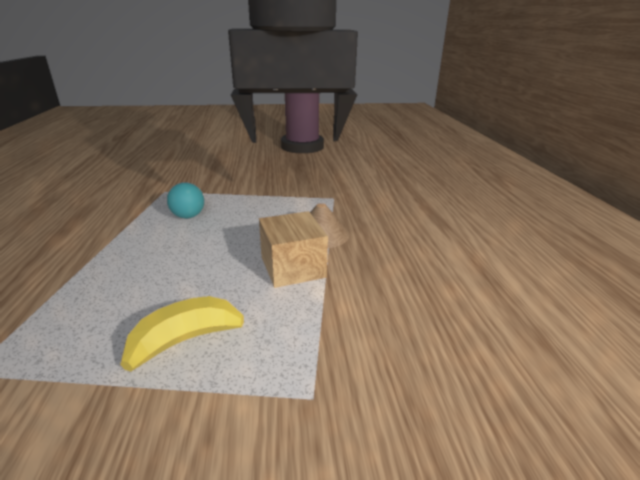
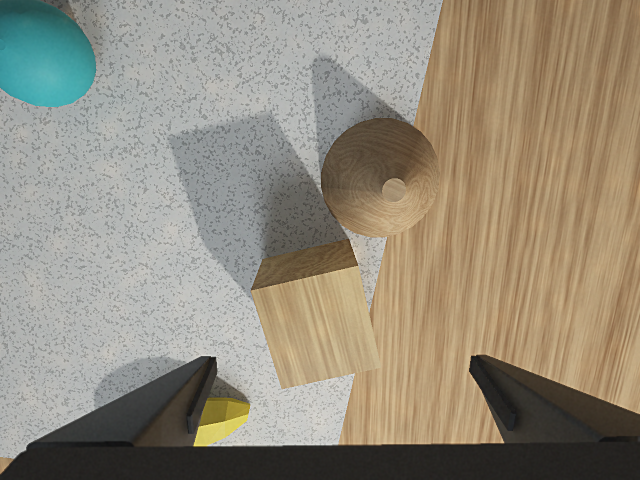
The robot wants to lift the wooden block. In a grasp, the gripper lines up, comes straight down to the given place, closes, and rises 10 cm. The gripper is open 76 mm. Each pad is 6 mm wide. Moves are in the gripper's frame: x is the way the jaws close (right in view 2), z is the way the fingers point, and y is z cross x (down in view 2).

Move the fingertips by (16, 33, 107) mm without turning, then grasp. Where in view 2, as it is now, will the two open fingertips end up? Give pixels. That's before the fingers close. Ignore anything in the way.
(291, 304) and (418, 304)

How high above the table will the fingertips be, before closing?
20 mm

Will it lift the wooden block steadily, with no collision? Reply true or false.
false

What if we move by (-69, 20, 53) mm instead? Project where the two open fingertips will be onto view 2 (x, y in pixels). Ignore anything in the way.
(91, 333) and (263, 333)

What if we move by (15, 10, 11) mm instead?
(271, 370) and (496, 369)

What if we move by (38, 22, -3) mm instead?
(344, 432) and (586, 430)
